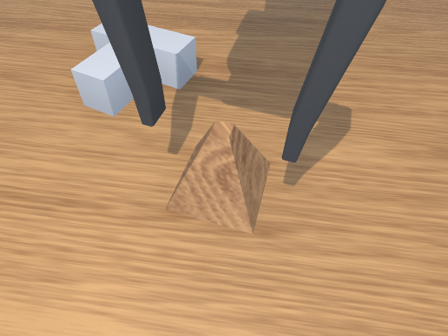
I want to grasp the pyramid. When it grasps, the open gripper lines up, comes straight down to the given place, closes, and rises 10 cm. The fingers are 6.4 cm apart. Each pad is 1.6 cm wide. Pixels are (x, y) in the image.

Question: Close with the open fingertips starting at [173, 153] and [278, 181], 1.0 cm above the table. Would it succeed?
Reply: Yes.
